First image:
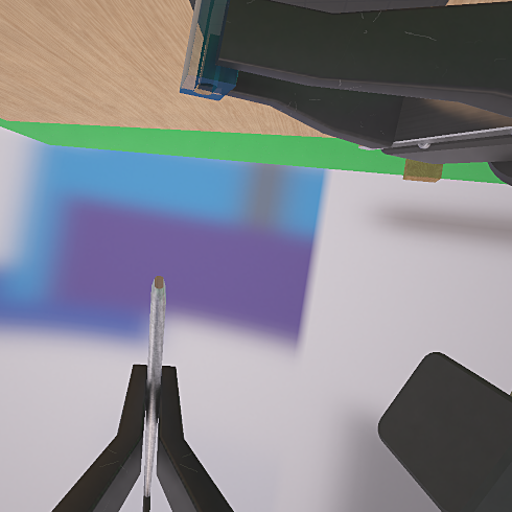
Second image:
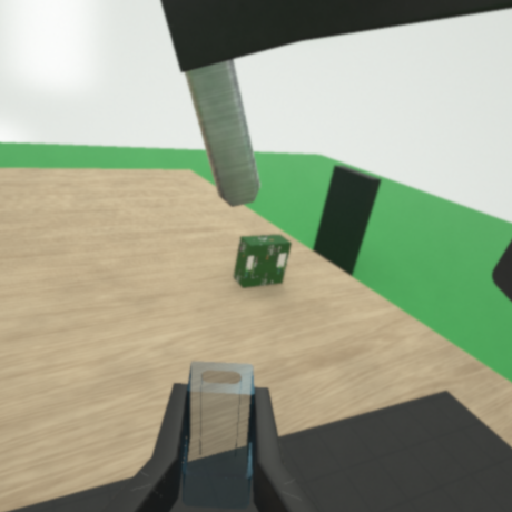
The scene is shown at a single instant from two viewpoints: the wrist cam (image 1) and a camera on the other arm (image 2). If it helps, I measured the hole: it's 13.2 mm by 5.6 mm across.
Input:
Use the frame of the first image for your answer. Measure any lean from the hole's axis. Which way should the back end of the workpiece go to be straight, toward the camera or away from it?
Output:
Toward the camera, by 17°.
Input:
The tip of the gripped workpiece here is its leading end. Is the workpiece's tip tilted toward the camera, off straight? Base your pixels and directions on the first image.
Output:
Yes.
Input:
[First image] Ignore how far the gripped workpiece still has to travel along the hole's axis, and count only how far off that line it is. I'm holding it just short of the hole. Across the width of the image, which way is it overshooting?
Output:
To the left.
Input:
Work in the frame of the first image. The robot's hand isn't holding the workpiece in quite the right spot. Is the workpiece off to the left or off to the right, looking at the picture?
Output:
It's off to the left.
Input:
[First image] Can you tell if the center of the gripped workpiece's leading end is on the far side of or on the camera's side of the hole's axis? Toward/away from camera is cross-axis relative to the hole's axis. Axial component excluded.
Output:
Camera's side
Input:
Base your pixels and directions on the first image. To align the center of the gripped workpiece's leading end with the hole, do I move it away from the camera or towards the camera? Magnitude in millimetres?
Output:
Away, 4 mm
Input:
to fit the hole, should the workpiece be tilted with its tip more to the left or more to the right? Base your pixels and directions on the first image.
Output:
right
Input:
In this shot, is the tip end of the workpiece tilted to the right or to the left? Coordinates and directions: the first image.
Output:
It's tilted to the left.
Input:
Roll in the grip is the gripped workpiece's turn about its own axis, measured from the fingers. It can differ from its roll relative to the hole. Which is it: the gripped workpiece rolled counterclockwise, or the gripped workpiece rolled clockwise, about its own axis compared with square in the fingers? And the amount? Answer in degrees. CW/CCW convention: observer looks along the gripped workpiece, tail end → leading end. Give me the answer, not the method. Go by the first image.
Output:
Clockwise, 2°
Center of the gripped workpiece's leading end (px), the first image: (159, 282)
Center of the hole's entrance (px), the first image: (205, 89)
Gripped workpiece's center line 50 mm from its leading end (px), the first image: (152, 405)
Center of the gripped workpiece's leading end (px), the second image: (242, 202)
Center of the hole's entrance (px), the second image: (221, 376)
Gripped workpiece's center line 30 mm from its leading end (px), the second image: (216, 95)
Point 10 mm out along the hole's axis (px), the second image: (222, 352)
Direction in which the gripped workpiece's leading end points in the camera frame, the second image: [0.24, 0.85, 0.47]
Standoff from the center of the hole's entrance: 59 mm
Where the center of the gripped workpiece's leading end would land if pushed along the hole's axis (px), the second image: (232, 370)
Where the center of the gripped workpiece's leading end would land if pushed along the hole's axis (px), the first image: (196, 83)
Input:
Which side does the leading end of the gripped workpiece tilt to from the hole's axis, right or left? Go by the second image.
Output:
Right
